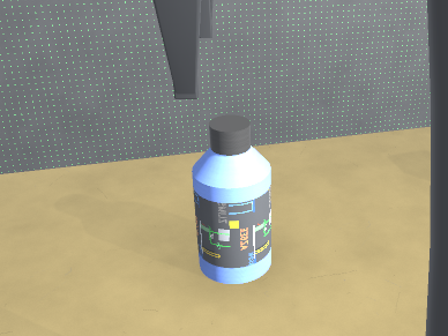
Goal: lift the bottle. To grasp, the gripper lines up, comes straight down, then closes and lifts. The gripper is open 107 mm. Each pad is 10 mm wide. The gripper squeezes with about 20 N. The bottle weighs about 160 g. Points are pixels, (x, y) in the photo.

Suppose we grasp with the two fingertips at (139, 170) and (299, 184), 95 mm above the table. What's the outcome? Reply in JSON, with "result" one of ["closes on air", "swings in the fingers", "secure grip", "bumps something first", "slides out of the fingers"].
{"result": "closes on air"}
